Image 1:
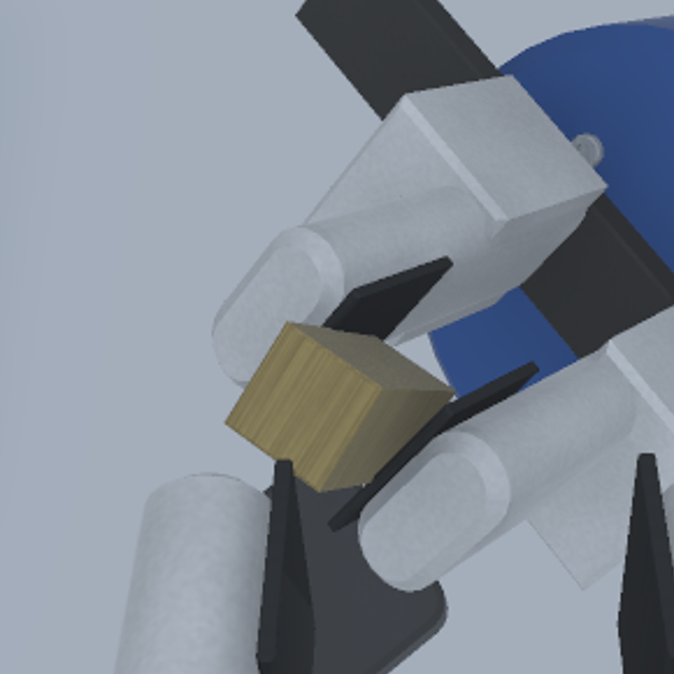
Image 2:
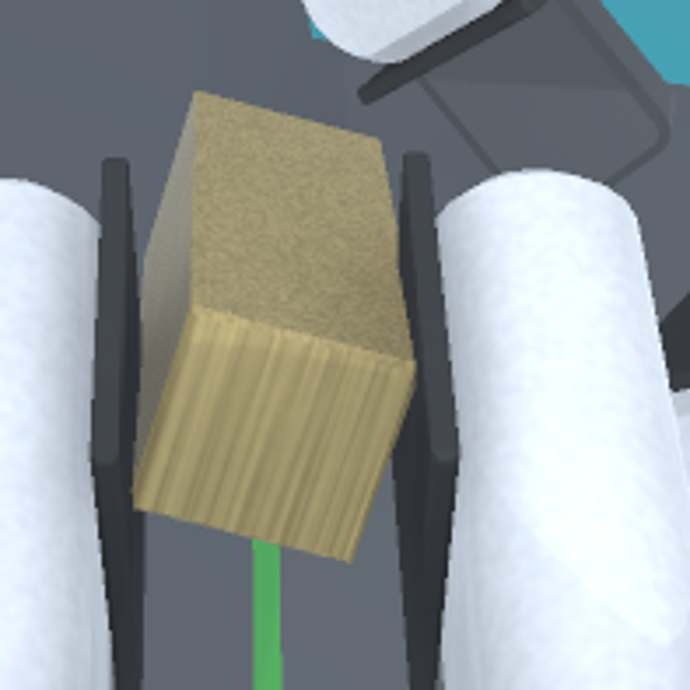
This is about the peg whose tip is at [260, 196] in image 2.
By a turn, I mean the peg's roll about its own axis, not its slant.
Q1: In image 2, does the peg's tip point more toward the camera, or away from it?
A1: Away
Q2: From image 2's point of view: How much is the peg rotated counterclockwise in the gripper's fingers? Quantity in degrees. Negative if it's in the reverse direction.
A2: -17
